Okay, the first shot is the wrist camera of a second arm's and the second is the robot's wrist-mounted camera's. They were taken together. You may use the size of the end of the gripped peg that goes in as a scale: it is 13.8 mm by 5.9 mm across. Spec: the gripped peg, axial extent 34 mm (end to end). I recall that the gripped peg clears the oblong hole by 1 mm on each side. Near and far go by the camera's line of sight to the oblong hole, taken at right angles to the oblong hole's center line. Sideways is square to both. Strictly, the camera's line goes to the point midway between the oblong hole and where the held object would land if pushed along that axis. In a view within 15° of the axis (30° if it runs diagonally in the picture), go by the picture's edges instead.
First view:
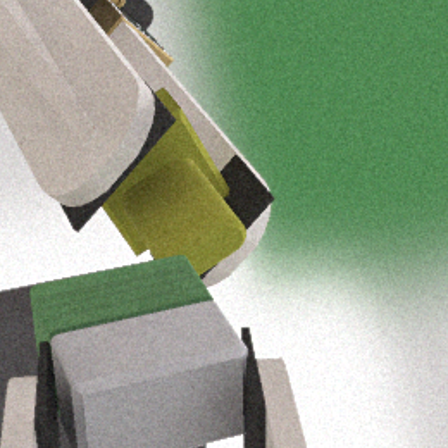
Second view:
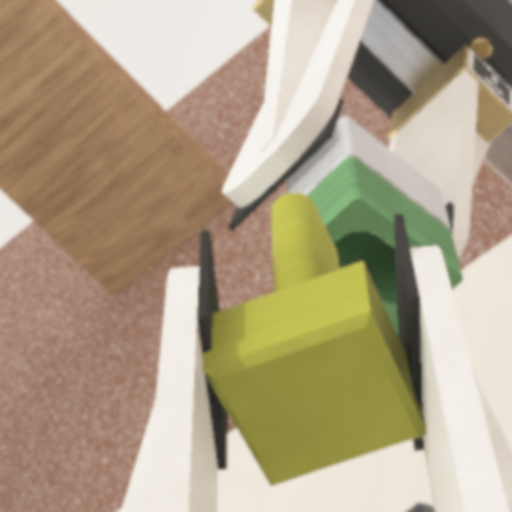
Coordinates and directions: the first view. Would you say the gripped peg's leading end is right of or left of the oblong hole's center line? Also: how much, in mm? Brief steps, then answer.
Tip at (207, 255), oblong hole at (113, 312)
Gap along the axis ≈ 7.2 mm
Pushed straight in, it lands at (224, 279)
Its miss has a component of 112.2 px right
Scale that way ≈ 7.17 px/mm
Offset = 112.2 / 7.17 = 15.6 mm
=> right, 15.6 mm

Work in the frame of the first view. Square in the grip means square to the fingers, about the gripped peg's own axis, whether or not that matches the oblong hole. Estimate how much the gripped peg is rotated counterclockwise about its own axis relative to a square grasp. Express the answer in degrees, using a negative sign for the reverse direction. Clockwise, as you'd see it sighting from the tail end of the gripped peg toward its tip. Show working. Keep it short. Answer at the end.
Across its tip, its midline runs from (173, 277) to (241, 232)
Square in the fingers, that would run from (180, 284) to (234, 224)
So it's rolled about 18° counterclockwise
=> 18

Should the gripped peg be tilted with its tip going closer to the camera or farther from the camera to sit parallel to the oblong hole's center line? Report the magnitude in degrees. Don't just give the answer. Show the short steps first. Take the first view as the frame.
Tip at (207, 255)
30 mm back along its center line: (147, 169)
If it were straight, that would be at (147, 169)
The difference has a component of 0.0 px closer to the camera
At about 5.18 px/mm, that's 0.0 / 5.18 = 0.0 mm
Its tail end leans asin(0.0 / 30) = 0° that way
=> 0°

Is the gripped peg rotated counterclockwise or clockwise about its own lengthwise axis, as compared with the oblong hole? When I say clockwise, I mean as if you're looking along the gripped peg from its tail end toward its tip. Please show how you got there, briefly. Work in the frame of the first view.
Across its tip, its midline runs from (173, 277) to (241, 232)
Matched to the oblong hole, that would run from (168, 263) to (245, 247)
So it's rolled about 26° clockwise
=> clockwise
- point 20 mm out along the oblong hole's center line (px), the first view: (77, 244)
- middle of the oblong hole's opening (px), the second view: (378, 268)
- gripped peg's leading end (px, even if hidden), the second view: (304, 230)
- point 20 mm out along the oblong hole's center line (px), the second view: (393, 361)
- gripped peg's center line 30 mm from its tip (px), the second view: (317, 384)
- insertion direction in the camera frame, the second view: [-0.09, -0.49, 0.87]
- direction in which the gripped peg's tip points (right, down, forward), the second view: [-0.09, -0.49, 0.87]
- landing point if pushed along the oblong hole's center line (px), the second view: (301, 200)
